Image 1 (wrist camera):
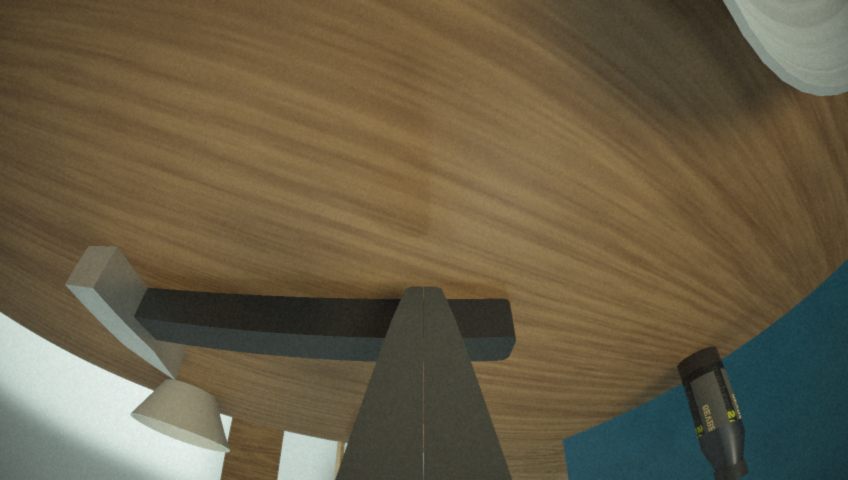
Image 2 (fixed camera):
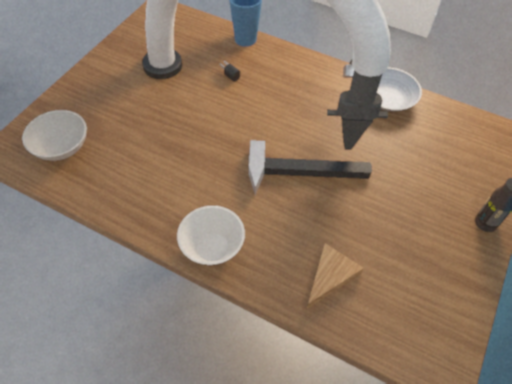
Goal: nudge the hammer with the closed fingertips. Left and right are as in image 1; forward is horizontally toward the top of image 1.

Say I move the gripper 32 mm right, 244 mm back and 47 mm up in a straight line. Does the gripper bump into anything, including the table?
No.
